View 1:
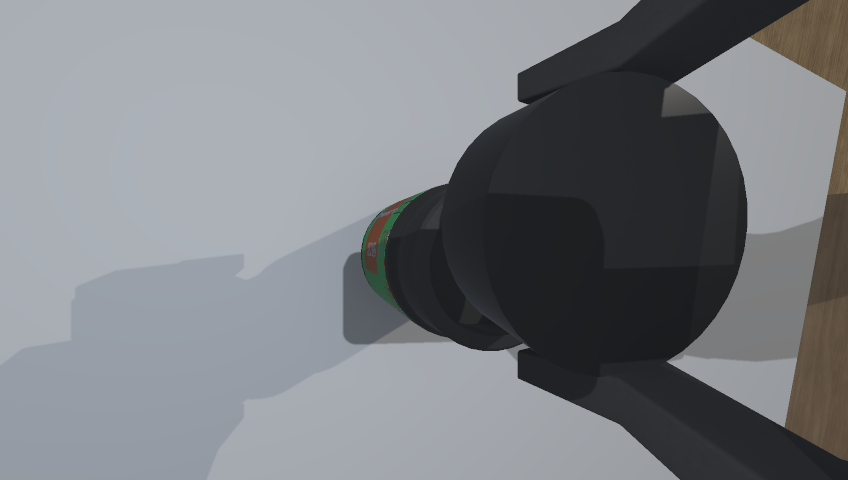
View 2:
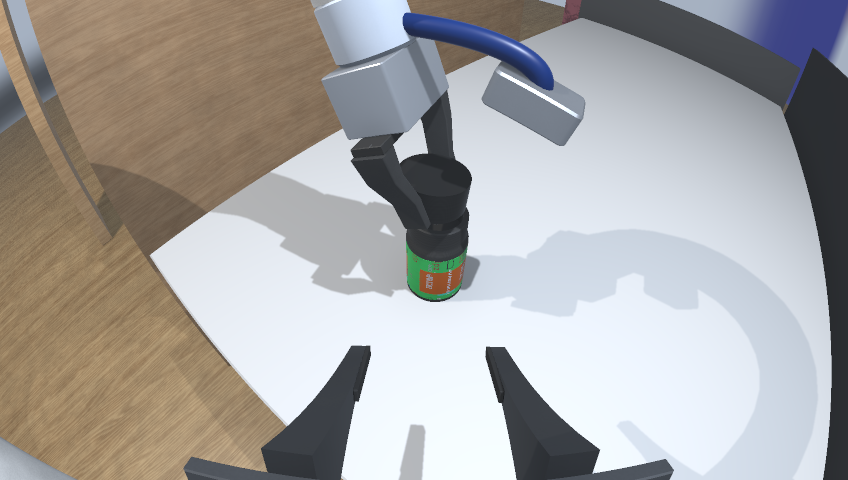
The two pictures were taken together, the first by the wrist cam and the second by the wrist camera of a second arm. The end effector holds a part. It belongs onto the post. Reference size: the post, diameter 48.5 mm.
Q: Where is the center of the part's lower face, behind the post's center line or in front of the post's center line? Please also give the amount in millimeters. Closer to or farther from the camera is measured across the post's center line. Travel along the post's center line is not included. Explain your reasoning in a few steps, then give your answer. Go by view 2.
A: View 2: leading end at (430, 200), post at (438, 212)
View 1: leading end at (550, 222), post at (497, 264)
Let g be the gap along the axis, d the offset away from view 2's camera, and s the offset to the right in view 2
s ≈ -6.9 mm
In view 2 it looks 8.6 mm out along the axis: 0.73 g + 0.68 d + 0.01 s = 8.6
In view 1 it looks -11.2 mm across the axis (down is positive): 0.89 d + 0.46 s = -11.2
Solving: g = 20.3 mm, d = -9.0 mm
Answer: In front, 9.0 mm
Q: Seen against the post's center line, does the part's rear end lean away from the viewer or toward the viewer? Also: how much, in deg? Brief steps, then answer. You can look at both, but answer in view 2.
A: Leading end at (430, 200)
20 mm back along its center line: (433, 178)
If it were straight, that would be at (431, 179)
The difference has a component of 1.0 px away from the viewer
At about 0.87 px/mm, that's 1.0 / 0.87 = 1.1 mm
Its rear end leans asin(1.1 / 20) = 3° that way, so its leading end points toward the viewer
Answer: Away, 3°
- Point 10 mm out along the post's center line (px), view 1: (515, 267)
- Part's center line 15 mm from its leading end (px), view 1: (591, 226)
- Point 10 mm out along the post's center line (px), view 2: (439, 203)
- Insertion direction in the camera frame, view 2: [-0.02, 0.68, 0.73]
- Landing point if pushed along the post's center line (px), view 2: (429, 220)
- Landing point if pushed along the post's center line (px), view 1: (508, 225)
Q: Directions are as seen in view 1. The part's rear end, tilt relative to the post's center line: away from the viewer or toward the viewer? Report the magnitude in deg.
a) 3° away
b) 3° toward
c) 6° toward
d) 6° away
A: b
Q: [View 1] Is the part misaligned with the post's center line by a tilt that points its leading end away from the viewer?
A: Yes
